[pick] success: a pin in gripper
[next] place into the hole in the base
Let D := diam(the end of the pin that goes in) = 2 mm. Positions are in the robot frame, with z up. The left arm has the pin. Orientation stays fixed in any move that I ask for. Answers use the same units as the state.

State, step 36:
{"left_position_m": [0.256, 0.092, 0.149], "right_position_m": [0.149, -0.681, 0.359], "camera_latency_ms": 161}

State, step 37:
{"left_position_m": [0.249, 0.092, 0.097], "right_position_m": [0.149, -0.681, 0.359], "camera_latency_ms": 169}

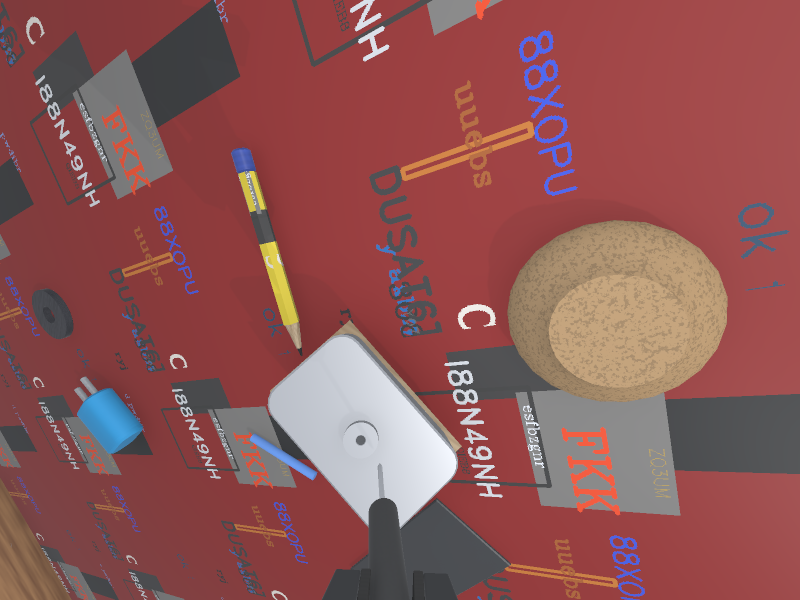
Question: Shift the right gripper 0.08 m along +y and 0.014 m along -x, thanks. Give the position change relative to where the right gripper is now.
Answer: [-0.014, 0.080, 0.000]

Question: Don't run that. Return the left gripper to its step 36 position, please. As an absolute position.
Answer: [0.256, 0.092, 0.149]
